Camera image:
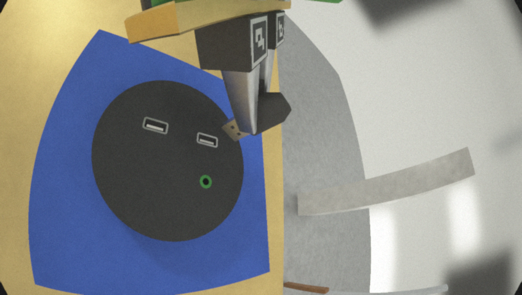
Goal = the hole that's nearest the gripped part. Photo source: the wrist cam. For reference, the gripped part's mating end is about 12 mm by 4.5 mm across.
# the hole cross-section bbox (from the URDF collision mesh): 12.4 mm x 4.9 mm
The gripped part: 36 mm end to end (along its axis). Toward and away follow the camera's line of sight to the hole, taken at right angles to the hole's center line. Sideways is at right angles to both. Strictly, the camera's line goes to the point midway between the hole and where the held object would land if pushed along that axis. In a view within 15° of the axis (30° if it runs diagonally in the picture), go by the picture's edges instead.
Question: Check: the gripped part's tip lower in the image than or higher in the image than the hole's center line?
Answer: lower
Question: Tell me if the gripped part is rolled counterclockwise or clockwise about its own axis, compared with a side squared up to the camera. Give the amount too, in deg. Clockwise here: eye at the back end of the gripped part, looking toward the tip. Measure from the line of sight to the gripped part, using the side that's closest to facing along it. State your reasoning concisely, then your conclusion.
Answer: Across its tip, its midline runs from (221,125) to (235,139)
Square to the camera, that would run from (223,123) to (234,141)
So it's rolled about 25° counterclockwise
Final answer: counterclockwise, 25 degrees
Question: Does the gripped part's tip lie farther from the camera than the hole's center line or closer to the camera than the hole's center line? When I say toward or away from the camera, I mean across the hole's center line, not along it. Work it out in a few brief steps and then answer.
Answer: Tip at (228,132), hole at (207,140)
Gap along the axis ≈ 15.6 mm
Pushed straight in, it lands at (214,141)
Its miss has a component of 5.1 px farther from the camera
Scale that way ≈ 1.31 px/mm
Offset = 5.1 / 1.31 = 3.9 mm
Final answer: farther
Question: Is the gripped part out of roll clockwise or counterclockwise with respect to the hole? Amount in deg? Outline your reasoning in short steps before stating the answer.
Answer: Across its tip, its midline runs from (221,125) to (235,139)
Matched to the hole, that would run from (221,128) to (235,136)
So it's rolled about 25° clockwise
Final answer: clockwise, 25 degrees
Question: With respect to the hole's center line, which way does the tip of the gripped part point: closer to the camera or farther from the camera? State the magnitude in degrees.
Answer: closer, 14 degrees
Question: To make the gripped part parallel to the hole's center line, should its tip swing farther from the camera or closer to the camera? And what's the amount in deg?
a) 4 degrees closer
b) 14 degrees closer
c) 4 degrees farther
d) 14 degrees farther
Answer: d
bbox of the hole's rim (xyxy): [198, 133, 216, 146]
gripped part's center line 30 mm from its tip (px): (274,107)
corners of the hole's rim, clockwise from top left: (198,133), (216,138), (216,146), (198,141)
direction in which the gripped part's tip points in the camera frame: [-0.82, 0.37, 0.45]
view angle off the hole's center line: 36 degrees
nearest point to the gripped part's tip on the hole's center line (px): (221,130)
